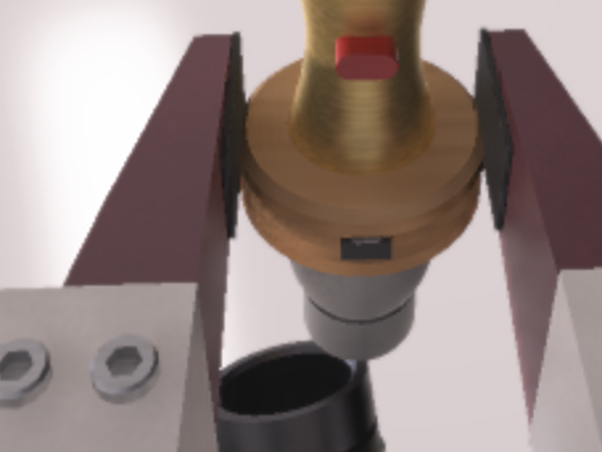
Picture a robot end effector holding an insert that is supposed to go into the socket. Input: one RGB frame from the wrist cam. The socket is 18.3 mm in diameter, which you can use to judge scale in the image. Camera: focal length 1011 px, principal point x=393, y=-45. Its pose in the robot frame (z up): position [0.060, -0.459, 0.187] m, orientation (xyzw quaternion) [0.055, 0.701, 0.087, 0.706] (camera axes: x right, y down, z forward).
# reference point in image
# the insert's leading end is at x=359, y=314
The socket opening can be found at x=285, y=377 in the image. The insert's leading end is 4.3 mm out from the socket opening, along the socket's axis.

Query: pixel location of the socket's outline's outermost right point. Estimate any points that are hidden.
x=350, y=363
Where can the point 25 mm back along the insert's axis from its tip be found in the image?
x=360, y=195
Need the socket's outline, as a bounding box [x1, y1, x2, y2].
[219, 347, 350, 412]
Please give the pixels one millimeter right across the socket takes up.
7.3
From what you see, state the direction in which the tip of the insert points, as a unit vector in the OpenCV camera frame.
[-0.03, 0.83, 0.56]
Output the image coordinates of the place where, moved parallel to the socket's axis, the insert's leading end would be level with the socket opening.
x=363, y=342
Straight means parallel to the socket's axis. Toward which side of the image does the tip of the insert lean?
Left
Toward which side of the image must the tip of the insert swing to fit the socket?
Right
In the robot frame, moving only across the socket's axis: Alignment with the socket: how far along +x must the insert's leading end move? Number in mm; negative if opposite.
-7.5
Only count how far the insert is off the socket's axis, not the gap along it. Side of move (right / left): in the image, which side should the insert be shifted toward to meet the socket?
Left
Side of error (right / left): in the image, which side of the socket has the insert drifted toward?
Right
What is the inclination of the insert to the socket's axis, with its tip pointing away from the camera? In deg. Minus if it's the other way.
33.0
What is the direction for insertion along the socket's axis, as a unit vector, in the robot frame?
[0.00, 1.00, 0.04]
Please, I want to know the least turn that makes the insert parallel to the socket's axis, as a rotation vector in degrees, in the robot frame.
[-10, -1, 32]
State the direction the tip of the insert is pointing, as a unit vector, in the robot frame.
[0.53, 0.83, 0.20]
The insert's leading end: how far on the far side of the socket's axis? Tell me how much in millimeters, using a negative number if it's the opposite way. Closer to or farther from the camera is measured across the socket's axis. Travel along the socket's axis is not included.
5.9
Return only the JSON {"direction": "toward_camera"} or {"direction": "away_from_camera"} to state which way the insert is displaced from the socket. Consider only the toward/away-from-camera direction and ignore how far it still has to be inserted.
{"direction": "away_from_camera"}
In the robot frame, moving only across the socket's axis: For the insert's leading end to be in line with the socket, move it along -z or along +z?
+z
